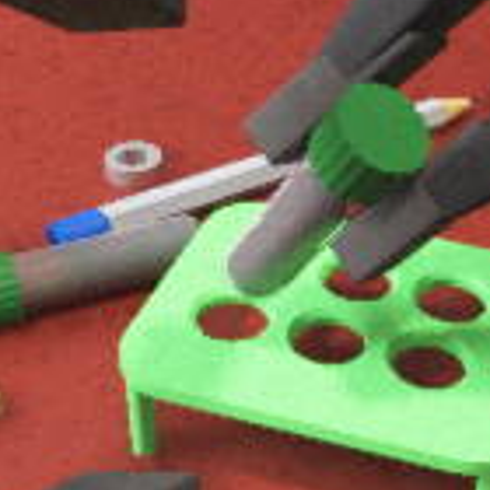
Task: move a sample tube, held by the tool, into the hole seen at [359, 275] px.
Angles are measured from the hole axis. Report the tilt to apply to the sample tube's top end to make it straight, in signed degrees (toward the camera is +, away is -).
-23.7°
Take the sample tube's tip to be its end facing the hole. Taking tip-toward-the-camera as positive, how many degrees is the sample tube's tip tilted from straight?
-23.7 degrees
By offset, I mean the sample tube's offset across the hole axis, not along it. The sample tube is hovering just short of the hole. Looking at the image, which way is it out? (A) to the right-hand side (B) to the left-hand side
B
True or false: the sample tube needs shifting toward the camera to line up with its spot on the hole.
False
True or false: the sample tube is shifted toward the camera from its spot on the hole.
True
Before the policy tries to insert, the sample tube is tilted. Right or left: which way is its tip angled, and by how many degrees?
Left, 23.9 degrees
